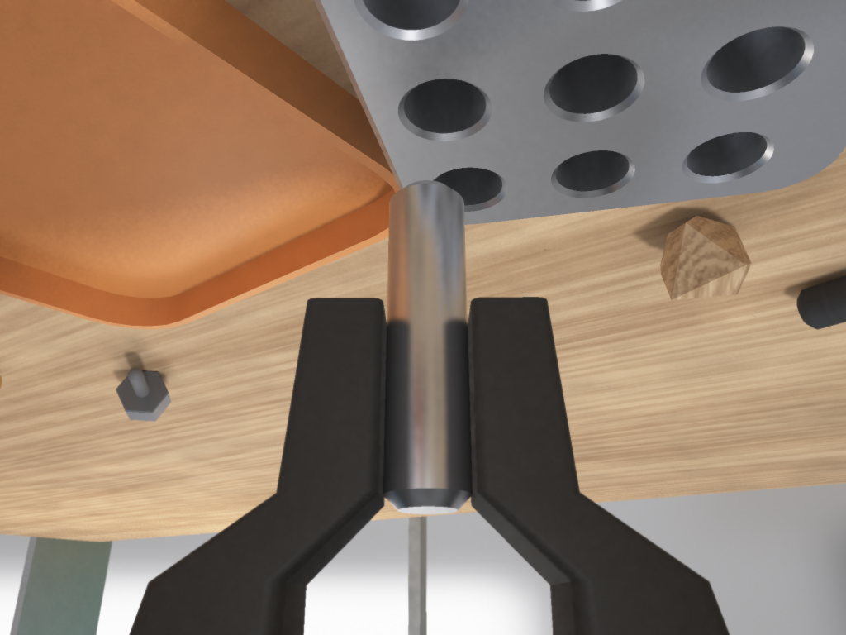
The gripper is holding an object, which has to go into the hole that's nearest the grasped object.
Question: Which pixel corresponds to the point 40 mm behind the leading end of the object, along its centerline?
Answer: (427, 468)
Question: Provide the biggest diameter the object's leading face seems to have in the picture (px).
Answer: 49 px
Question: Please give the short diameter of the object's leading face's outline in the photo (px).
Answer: 27 px
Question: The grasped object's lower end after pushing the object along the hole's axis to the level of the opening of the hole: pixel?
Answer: (426, 131)
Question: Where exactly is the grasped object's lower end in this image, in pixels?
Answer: (426, 194)
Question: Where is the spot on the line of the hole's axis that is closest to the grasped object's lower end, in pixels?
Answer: (445, 176)
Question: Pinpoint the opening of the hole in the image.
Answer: (444, 112)
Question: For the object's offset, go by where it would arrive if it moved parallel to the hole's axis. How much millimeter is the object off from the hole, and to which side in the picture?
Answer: 2.8 mm to the left
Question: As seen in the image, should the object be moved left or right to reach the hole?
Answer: Right
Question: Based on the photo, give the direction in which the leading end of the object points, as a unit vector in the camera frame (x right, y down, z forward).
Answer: [0.00, -0.92, 0.39]
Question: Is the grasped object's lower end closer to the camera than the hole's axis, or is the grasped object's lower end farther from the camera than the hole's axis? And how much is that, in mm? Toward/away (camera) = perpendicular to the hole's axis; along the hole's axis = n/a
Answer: farther, 4.5 mm
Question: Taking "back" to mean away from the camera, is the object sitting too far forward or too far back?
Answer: too far back
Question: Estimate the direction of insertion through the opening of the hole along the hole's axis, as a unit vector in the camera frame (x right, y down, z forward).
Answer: [0.00, -0.92, 0.39]
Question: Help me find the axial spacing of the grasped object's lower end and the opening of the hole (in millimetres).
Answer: 11.3 mm
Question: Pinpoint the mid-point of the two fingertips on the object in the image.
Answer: (427, 318)
